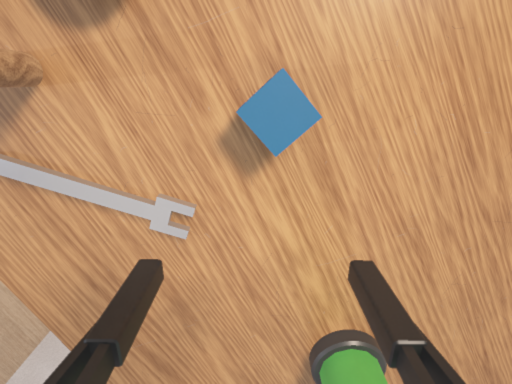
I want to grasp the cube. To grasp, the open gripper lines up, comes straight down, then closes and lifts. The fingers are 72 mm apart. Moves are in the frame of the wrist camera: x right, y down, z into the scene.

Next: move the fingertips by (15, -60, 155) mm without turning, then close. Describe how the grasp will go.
The fingers miss it, and close on air.

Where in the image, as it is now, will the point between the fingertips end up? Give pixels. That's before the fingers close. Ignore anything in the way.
(272, 159)

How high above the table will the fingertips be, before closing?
10 mm
